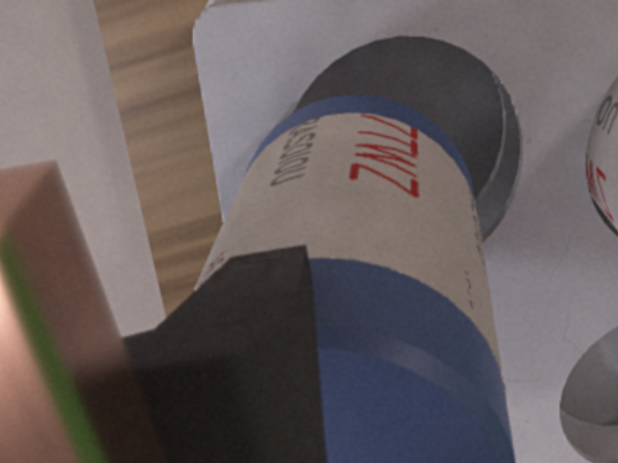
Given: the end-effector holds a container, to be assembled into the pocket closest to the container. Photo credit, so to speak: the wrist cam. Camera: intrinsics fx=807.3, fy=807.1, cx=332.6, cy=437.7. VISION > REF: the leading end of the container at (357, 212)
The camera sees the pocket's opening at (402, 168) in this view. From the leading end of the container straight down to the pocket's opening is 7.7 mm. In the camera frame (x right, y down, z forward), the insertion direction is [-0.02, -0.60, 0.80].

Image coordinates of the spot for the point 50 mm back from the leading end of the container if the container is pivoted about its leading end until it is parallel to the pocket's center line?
(369, 314)
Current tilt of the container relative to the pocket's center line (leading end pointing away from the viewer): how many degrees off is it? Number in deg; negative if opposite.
-1
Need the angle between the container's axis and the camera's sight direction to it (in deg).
23°
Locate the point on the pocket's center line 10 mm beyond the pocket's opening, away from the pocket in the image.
(406, 182)
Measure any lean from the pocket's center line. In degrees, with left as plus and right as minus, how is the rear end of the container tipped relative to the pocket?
+6°
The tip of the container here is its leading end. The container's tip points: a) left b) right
b
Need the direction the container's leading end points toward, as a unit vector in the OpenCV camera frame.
[0.08, -0.62, 0.78]
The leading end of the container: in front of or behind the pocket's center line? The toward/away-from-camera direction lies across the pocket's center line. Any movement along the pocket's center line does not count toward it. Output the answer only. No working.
Behind
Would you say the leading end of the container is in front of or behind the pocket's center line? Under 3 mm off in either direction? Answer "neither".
Behind
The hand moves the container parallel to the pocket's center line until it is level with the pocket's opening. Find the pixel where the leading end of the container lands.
(356, 200)
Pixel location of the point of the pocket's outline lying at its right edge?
(522, 140)
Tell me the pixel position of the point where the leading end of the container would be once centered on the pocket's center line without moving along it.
(405, 179)
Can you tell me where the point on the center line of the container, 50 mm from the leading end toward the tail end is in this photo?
(343, 322)
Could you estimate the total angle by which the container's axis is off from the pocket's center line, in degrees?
6°
